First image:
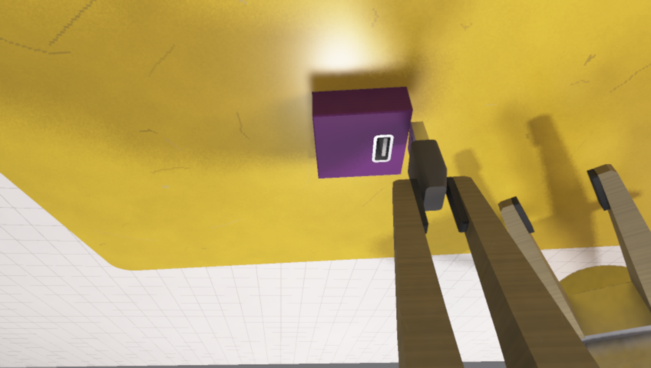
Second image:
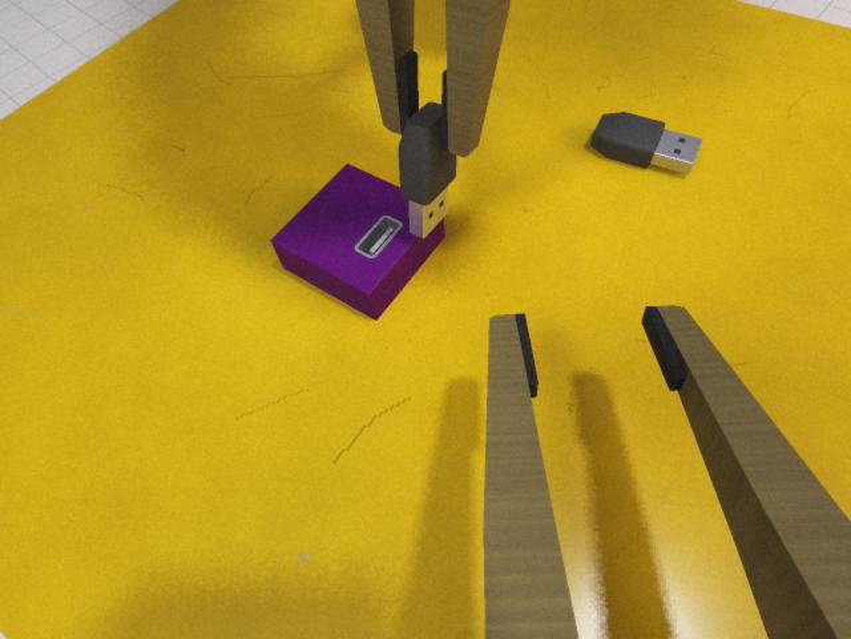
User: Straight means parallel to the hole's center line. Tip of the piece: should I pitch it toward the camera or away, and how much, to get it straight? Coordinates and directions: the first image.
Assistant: Toward, 8°
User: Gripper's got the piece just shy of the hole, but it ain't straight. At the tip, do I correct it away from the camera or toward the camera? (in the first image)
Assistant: Toward
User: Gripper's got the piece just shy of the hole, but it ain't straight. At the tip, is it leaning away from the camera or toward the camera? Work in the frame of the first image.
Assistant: Away
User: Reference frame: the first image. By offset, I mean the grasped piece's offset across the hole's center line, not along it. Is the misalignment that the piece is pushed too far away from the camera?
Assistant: No
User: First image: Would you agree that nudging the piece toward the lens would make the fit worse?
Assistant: Yes
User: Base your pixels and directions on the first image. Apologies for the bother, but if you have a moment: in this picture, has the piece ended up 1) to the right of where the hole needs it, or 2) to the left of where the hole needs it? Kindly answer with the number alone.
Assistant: 1
